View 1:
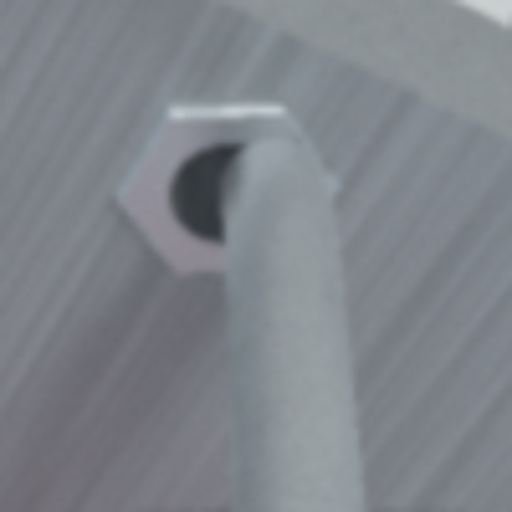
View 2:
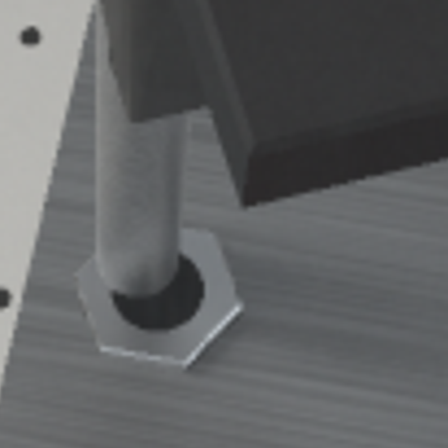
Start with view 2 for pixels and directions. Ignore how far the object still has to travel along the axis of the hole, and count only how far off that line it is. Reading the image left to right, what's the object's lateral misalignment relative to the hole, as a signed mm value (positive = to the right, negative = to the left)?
-2 mm
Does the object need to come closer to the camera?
Yes.
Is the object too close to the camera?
No.
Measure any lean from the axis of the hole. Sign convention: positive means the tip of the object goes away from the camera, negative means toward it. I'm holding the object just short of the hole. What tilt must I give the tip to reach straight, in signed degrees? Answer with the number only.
-2
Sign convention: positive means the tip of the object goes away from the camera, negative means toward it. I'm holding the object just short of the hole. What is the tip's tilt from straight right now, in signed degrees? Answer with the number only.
2
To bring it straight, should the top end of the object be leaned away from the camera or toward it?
Lean it 2 degrees away from the camera.
